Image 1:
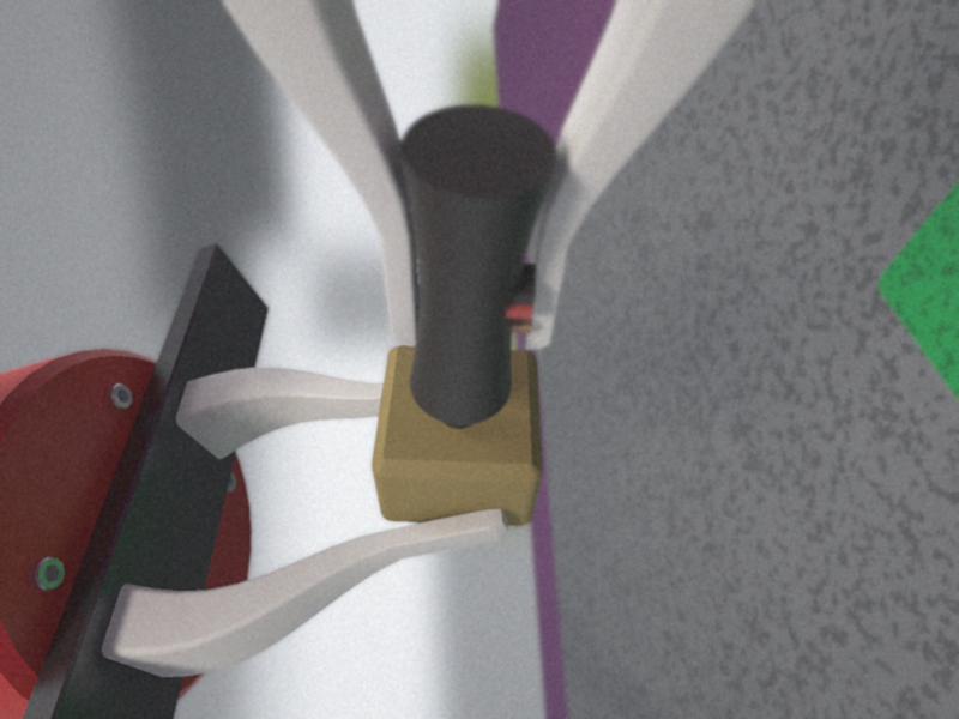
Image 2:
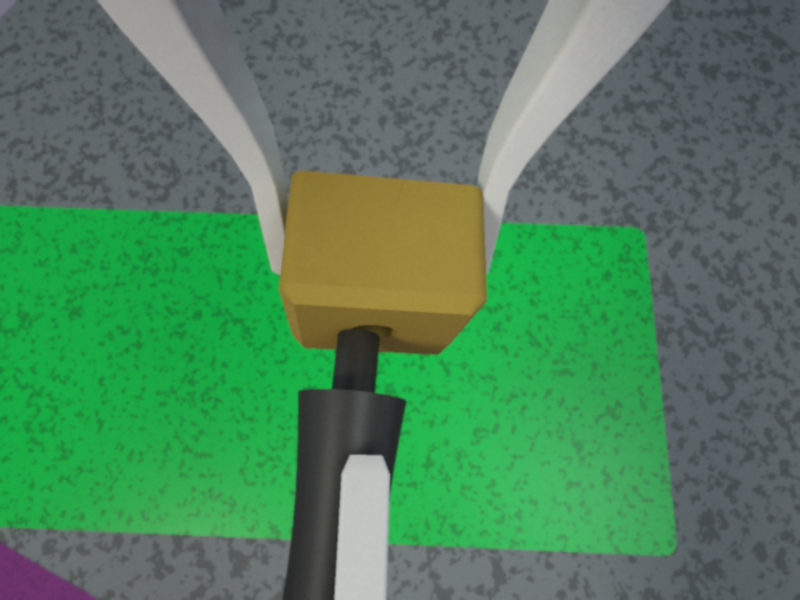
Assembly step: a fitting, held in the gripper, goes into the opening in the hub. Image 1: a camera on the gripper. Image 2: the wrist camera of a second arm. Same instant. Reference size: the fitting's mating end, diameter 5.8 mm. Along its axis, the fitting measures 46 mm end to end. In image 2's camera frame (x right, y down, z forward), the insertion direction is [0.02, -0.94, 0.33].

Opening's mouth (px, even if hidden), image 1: [453, 404]
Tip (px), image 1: [458, 413]
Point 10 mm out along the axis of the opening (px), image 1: [453, 362]
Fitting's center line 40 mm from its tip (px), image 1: [475, 199]
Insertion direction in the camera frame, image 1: [-0.04, 0.64, 0.77]
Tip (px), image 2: [359, 334]
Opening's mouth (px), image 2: [373, 331]
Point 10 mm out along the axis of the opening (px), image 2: [370, 405]
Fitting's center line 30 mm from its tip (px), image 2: [334, 578]
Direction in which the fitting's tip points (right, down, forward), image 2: [0.07, -0.95, 0.30]
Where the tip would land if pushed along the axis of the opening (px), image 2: [359, 332]
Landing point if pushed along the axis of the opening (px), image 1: [458, 414]
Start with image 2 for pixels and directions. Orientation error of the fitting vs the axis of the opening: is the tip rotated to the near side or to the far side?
Near side
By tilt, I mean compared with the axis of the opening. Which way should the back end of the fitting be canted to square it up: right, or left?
It should be canted right.
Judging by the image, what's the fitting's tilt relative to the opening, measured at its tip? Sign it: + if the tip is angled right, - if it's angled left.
3°
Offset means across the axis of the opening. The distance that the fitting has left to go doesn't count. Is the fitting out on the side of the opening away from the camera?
Yes
